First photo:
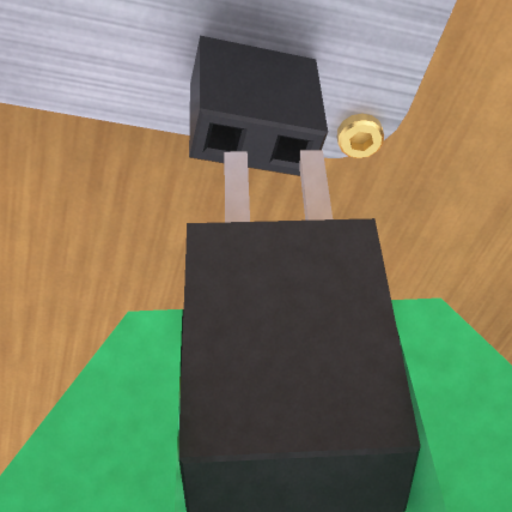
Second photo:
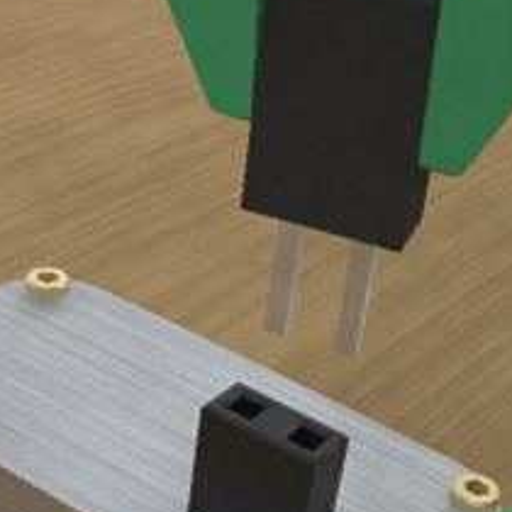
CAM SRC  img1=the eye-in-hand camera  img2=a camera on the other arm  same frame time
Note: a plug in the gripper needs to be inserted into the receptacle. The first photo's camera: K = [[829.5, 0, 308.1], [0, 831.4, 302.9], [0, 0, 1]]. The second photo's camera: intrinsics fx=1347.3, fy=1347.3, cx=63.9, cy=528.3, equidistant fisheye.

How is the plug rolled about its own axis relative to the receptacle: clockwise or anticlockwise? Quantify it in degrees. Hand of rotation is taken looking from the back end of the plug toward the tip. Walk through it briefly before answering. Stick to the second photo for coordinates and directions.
Across its tip, its midline runs from (266, 326) to (356, 353)
Matched to the receptacle, that would run from (271, 321) to (352, 357)
So it's rolled about 14° anticlockwise
Answer: Anticlockwise, 14°
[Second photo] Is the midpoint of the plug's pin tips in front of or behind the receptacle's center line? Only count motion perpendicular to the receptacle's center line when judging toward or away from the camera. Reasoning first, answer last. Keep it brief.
The second photo: tip at (311, 339), receptacle at (275, 419)
The first photo: tip at (273, 160), receptacle at (258, 146)
Let g be the gap along the axis, d the offset away from the second photo's camera, and s the offset to the right in the second photo
s ≈ 2.4 mm
In the second photo it looks 9.2 mm out along the axis: 0.82 g + 0.57 d - 0.01 s = 9.2
In the first photo it looks 1.5 mm out along the axis: 0.61 g - 0.78 d - 0.15 s = 1.5
Solving: g = 8.4 mm, d = 4.2 mm
Answer: Behind
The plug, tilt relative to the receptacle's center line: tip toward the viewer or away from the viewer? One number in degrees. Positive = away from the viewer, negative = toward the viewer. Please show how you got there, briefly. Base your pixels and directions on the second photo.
Tip at (311, 339)
30 mm back along its center line: (353, 77)
If it were straight, that would be at (353, 80)
The difference has a component of 3.6 px away from the viewer
At about 3.46 px/mm, that's 3.6 / 3.46 = 1.0 mm
Its back end leans asin(1.0 / 30) = 2° that way, so its tip points toward the viewer
Answer: -2
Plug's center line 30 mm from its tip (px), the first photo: (291, 382)
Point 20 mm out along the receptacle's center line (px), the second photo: (301, 259)
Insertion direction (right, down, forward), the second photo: [-0.04, 0.76, 0.65]
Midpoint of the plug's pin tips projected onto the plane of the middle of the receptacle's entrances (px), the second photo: (300, 402)
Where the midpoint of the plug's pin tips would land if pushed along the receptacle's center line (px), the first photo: (269, 113)
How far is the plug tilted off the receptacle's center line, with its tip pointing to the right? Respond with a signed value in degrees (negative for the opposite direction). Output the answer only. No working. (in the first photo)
0
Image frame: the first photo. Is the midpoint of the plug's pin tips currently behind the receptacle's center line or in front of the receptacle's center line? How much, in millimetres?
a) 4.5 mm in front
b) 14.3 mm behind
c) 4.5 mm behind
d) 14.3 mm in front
a
